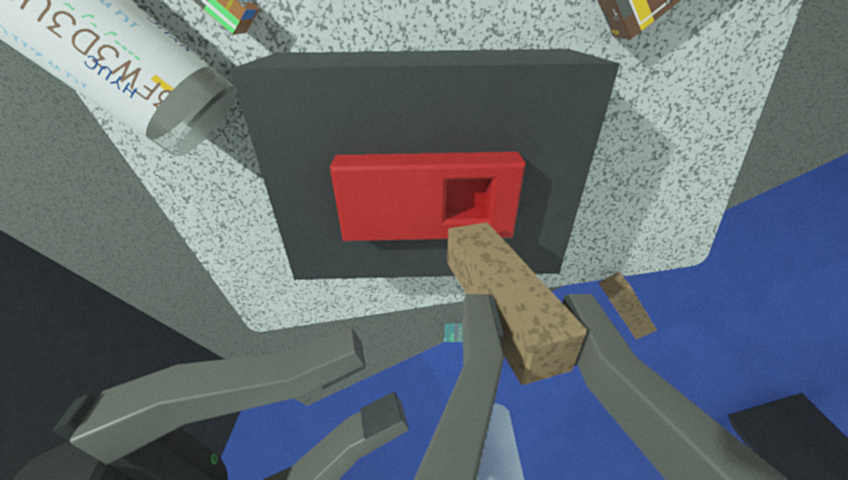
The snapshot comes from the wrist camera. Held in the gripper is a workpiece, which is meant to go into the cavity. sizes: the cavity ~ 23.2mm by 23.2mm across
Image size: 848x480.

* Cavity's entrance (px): [468, 201]
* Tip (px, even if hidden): [466, 241]
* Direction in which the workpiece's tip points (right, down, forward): [-0.29, -0.52, 0.81]
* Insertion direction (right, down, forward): [-0.03, -0.57, 0.82]
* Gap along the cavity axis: 12 mm
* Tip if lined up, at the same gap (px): [471, 213]
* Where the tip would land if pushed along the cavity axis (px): [463, 229]
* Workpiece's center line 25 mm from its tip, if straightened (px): [473, 273]
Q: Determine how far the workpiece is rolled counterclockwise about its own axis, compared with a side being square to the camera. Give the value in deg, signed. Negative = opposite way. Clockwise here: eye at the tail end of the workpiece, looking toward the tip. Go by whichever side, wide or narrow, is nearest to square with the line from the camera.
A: -34
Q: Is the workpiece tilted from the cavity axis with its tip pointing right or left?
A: Left
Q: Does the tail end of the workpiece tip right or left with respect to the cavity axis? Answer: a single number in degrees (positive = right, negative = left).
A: 15
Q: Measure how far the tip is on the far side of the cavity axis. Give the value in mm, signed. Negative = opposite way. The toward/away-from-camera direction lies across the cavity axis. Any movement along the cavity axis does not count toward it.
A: 16
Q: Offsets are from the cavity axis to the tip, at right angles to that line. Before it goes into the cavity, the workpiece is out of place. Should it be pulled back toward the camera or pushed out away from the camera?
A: Pulled back
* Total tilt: 15°
